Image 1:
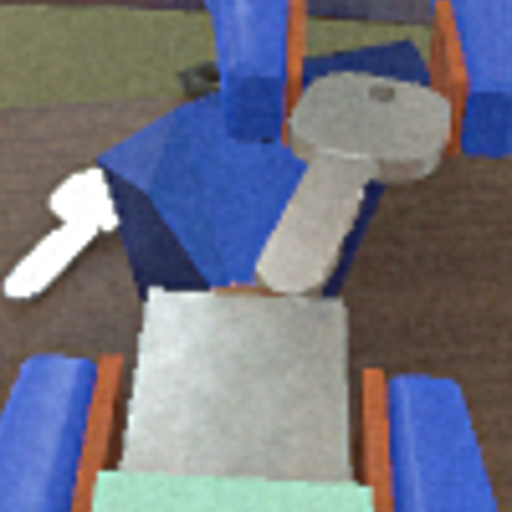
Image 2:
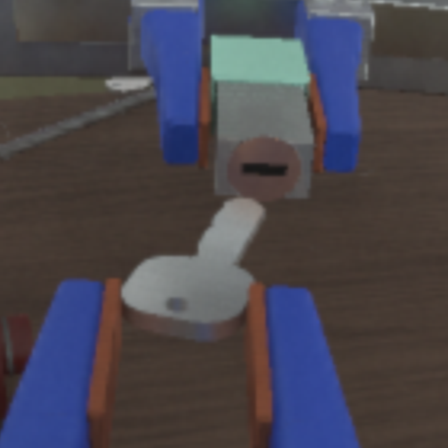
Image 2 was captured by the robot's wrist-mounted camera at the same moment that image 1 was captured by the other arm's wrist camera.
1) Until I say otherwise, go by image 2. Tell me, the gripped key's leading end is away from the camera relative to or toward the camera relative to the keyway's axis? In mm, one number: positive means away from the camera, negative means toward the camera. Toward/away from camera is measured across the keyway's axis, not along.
0.8
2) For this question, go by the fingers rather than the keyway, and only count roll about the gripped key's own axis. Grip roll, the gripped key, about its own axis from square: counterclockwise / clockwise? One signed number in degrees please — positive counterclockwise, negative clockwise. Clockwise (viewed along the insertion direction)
-1
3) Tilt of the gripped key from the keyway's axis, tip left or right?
Right
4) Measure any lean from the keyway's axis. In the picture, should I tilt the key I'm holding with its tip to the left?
Yes
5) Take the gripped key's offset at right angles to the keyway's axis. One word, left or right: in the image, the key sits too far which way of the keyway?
left
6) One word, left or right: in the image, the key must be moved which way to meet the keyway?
right
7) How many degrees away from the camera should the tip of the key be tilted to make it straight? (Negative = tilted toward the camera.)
-9°
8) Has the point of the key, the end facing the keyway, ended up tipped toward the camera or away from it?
Away from it
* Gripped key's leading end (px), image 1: (283, 300)
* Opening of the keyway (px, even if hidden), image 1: (244, 347)
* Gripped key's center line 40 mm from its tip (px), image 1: (380, 106)
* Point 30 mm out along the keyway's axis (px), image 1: (254, 194)
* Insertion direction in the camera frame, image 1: [0.00, 0.63, -0.77]
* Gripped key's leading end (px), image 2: (246, 203)
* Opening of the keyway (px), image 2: (264, 169)
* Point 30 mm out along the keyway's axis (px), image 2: (272, 258)
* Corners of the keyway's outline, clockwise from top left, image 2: (241, 162), (287, 164), (286, 176), (240, 174)
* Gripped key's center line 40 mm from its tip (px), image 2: (179, 310)
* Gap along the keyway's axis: 10.6 mm
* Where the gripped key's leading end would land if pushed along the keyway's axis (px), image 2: (244, 174)
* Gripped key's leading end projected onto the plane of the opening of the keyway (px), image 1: (281, 361)
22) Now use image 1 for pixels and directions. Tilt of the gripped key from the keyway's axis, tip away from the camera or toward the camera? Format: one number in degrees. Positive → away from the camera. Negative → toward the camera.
6
